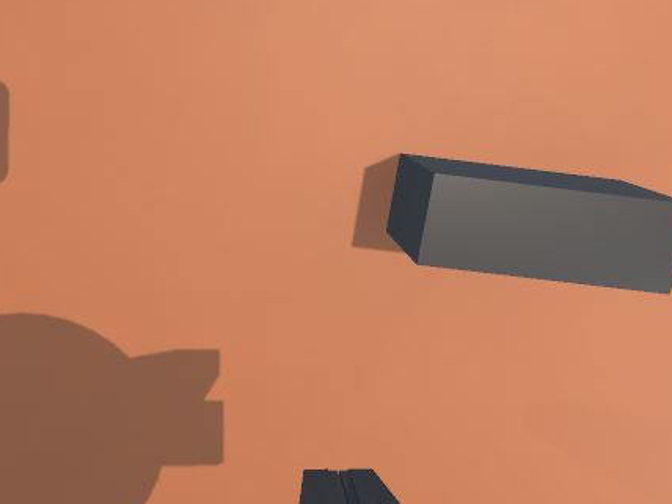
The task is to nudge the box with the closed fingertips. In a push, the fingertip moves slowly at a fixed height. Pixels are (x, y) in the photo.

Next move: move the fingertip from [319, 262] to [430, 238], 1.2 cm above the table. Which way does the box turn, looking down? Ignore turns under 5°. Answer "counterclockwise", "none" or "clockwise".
none
